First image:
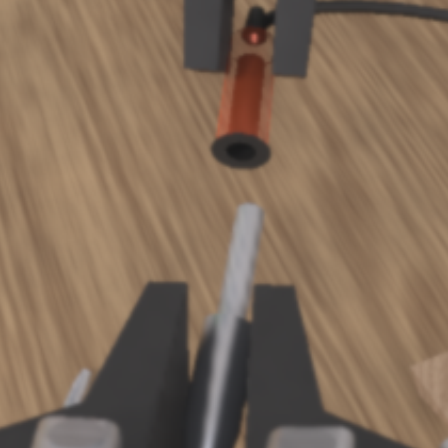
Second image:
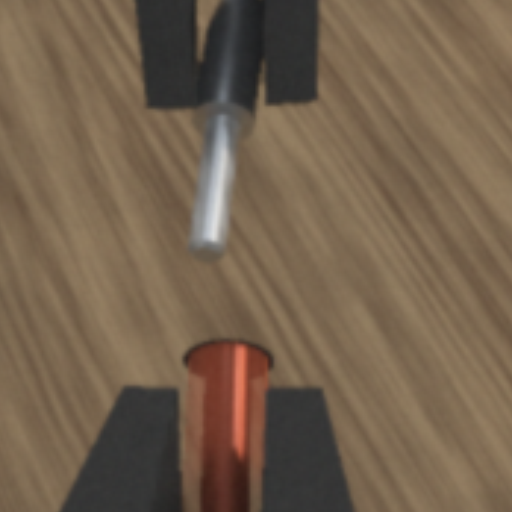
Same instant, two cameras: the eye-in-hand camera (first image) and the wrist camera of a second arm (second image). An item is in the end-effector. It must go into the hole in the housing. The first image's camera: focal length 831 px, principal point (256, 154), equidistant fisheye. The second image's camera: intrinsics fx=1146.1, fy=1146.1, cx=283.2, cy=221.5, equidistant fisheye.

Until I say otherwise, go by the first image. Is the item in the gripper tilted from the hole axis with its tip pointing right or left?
Right

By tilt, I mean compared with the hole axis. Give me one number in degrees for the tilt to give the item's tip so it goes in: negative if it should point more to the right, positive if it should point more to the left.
+3.9°

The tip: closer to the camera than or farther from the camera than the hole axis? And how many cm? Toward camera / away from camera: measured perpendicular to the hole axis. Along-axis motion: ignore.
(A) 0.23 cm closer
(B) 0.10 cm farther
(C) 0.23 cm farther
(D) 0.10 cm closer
A

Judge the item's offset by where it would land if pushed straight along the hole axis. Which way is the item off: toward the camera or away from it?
Toward the camera, 2.3 mm.

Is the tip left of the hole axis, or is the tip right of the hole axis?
Right

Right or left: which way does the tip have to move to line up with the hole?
Left

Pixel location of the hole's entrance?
(240, 151)

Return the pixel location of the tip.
(251, 208)

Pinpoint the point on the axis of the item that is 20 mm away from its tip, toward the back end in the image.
(227, 340)

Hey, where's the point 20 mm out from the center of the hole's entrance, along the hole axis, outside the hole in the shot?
(227, 269)

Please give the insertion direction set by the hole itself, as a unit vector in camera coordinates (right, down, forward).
[0.08, -0.80, 0.59]

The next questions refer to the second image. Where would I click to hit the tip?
(205, 255)

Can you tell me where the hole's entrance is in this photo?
(228, 361)

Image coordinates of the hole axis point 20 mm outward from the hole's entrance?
(233, 198)

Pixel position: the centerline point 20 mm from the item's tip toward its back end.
(225, 109)

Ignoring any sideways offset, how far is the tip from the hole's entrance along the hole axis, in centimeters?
1.12 cm

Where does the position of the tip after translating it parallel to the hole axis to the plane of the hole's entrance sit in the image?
(201, 351)

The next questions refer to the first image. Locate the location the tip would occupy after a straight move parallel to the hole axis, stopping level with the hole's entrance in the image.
(257, 144)
